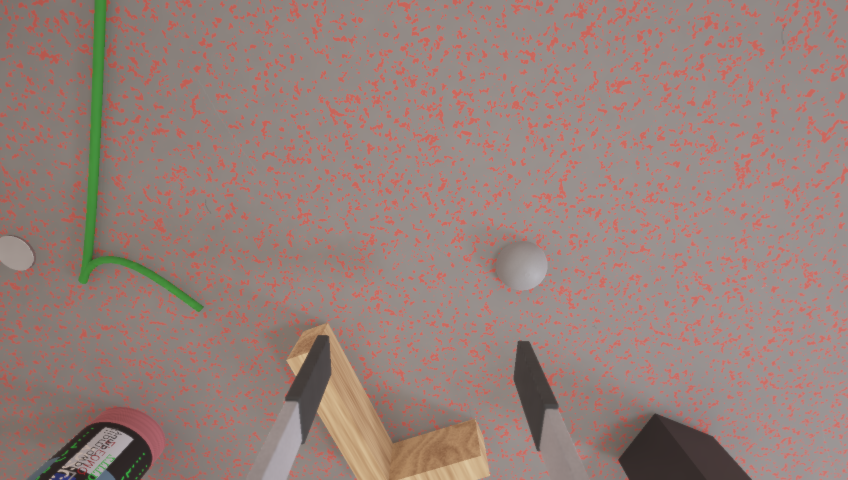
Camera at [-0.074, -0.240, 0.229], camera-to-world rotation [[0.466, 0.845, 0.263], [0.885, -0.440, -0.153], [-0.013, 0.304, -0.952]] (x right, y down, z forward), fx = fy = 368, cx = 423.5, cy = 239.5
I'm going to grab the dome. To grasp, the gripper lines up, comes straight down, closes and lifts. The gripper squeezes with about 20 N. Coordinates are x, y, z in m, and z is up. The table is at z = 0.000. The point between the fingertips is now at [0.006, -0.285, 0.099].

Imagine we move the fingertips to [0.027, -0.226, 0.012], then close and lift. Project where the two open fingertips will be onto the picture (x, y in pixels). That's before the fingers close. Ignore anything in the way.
[462, 259] and [583, 263]

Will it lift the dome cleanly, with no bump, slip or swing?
No

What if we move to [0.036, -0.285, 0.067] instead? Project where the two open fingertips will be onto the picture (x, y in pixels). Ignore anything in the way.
[376, 360] and [524, 365]

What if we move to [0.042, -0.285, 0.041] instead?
[388, 341] and [517, 345]
